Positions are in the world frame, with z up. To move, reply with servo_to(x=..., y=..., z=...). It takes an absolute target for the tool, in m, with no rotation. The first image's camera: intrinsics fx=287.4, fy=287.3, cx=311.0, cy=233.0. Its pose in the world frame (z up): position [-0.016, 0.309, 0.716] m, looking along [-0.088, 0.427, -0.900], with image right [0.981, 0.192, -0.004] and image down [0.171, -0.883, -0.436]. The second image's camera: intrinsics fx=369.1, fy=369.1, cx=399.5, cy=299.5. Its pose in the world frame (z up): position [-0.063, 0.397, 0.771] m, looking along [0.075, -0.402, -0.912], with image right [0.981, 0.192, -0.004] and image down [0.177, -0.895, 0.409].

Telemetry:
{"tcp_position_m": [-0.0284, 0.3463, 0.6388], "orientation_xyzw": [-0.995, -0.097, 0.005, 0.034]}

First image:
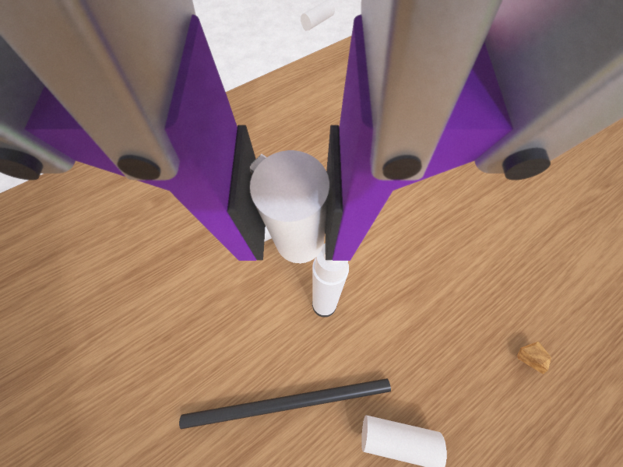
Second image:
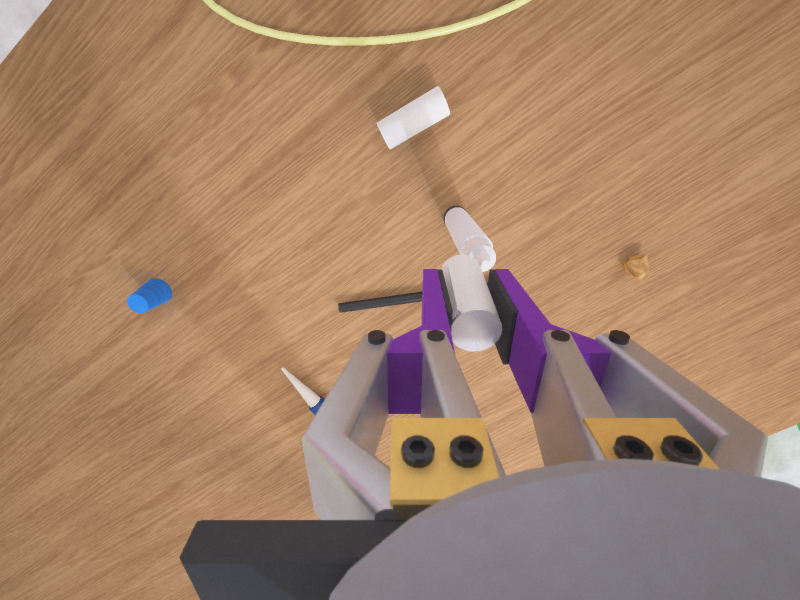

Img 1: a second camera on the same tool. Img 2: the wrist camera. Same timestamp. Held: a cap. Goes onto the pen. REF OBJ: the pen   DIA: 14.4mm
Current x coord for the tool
-0.0284
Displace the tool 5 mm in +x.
servo_to(x=-0.0234, y=0.3463, z=0.6388)
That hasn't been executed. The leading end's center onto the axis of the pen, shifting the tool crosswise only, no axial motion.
servo_to(x=-0.0161, y=0.3492, z=0.6388)
